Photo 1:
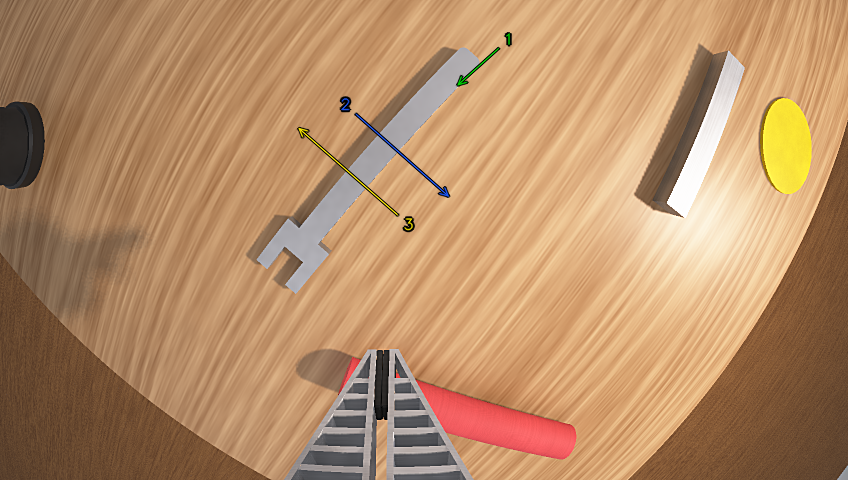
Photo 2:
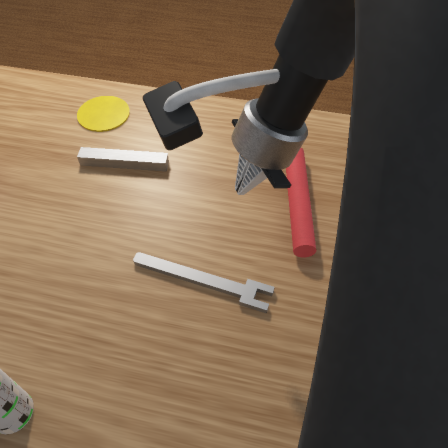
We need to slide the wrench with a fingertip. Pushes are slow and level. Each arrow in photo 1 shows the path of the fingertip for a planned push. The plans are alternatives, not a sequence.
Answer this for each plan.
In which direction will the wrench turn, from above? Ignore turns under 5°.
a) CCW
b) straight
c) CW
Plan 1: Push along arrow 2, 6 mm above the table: c
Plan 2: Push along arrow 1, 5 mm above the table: b
